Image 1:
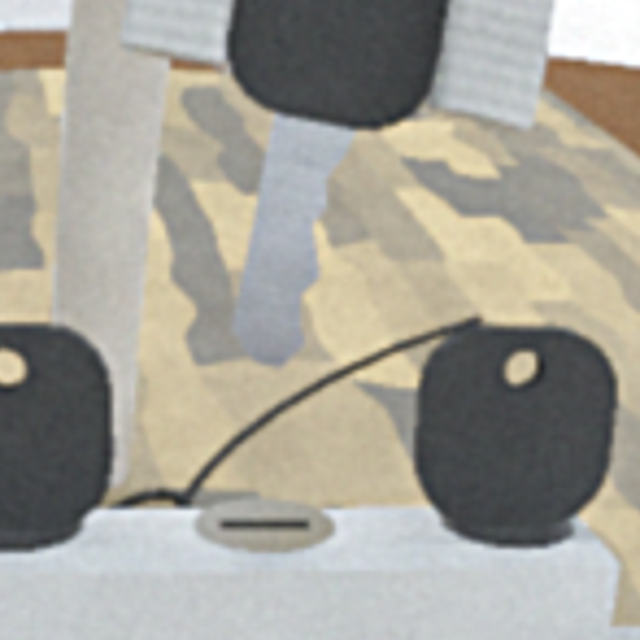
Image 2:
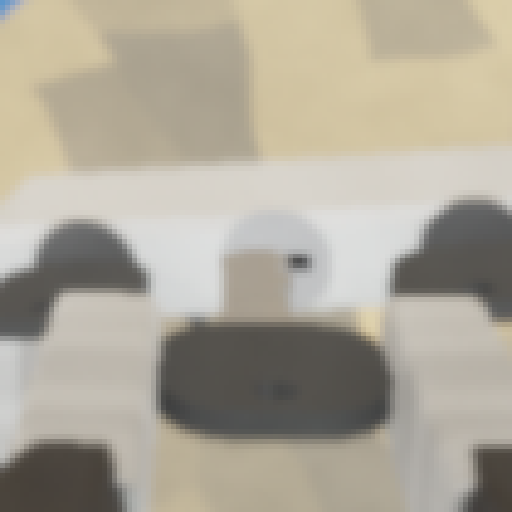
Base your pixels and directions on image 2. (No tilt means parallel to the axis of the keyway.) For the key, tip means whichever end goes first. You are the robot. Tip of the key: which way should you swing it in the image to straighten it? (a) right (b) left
a
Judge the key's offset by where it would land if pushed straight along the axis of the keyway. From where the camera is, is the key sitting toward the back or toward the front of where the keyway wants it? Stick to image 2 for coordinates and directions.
front
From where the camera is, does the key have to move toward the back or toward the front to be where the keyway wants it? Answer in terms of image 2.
back
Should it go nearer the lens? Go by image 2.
No
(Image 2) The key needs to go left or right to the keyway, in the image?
Right
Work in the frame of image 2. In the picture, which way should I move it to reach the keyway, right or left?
right
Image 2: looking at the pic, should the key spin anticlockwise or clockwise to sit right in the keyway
anticlockwise
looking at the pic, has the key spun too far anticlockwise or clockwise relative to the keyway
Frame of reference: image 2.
clockwise
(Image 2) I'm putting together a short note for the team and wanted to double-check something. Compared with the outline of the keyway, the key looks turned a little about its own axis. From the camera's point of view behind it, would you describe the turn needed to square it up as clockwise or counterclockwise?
Counterclockwise
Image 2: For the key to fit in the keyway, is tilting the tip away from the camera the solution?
No
